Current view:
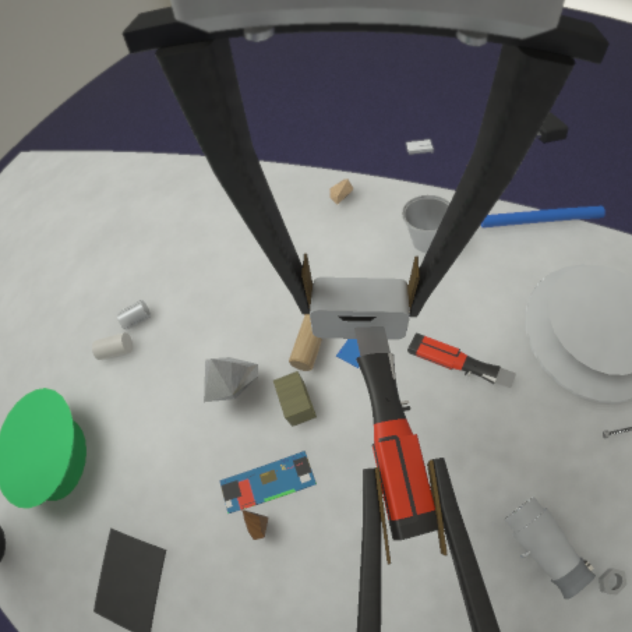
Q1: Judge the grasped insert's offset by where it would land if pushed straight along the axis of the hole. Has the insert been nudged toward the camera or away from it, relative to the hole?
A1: Away from it

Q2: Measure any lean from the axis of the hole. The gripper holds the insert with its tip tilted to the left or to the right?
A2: The tip is tilted to the left.

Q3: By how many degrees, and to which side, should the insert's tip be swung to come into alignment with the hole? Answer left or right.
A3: 13 degrees, right

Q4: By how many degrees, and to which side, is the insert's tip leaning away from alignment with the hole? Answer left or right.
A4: 13 degrees, left

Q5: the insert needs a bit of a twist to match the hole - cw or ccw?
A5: ccw

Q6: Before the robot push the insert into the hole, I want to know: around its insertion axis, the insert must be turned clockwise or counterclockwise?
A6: Counterclockwise

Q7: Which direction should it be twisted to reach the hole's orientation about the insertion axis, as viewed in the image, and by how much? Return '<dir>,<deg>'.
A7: counterclockwise,16

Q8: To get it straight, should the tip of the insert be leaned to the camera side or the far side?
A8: Lean it 7° to the far side.

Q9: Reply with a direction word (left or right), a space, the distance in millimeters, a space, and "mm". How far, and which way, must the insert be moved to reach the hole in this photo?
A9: left 4.6 mm

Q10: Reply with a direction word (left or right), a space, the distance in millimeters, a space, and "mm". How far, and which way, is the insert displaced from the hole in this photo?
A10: right 4.6 mm
